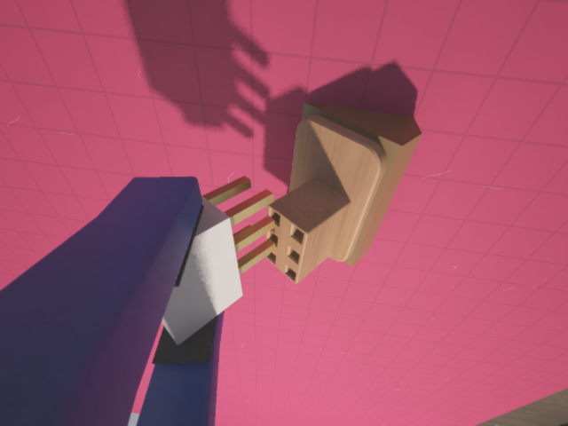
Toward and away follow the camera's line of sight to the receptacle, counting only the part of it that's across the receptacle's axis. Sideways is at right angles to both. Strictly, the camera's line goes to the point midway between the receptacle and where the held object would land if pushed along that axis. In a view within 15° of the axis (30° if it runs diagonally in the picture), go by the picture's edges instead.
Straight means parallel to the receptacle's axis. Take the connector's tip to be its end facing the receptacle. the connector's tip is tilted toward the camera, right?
yes
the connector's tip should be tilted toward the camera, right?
no
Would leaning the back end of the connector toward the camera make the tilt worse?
No
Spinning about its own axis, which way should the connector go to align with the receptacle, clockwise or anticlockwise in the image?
It should go clockwise.
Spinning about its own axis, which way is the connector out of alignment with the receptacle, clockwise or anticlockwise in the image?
It's out anticlockwise.
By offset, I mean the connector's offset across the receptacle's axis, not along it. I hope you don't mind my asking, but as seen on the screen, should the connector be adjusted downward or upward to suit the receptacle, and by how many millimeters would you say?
Downward, 15.4 mm
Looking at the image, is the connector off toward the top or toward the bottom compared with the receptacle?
It's off toward the top of the image.
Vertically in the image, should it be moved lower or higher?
Lower
